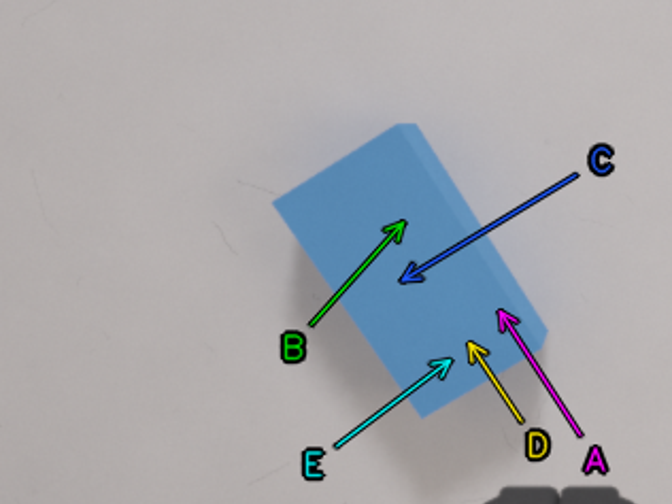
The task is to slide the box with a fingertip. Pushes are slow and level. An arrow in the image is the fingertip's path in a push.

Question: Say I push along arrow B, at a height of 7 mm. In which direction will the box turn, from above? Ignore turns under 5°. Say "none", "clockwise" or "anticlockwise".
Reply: clockwise
